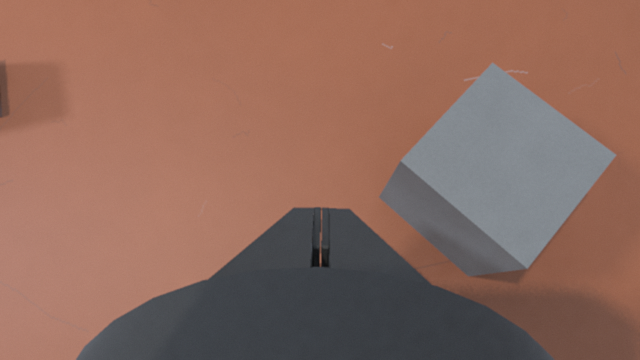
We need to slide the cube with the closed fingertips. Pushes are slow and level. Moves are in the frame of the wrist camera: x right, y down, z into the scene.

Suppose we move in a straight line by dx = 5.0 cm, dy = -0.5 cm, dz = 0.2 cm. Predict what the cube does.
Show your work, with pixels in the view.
The push goes from (321, 224) to (495, 205).
In the view, it goes mostly right.
The center of mass is at (479, 179). Projected to the push's height, it's at (494, 168).
The push's line passes below the center of mass.
Pushing right, below the center of mass, turns it counterclockwise.
Answer: It slides, and turns counterclockwise by about 25° (seen from above).

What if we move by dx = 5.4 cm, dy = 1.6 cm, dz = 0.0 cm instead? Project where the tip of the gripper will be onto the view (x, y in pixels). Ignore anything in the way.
(509, 280)

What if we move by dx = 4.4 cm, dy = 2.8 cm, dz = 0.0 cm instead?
(473, 321)

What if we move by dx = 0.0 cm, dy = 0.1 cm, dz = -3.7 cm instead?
(321, 254)

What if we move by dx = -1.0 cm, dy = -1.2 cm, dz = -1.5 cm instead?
(282, 184)

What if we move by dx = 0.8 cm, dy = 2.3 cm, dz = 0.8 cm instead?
(348, 295)

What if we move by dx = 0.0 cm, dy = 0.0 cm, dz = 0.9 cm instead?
(321, 221)

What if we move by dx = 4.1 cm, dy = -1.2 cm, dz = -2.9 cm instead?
(516, 185)
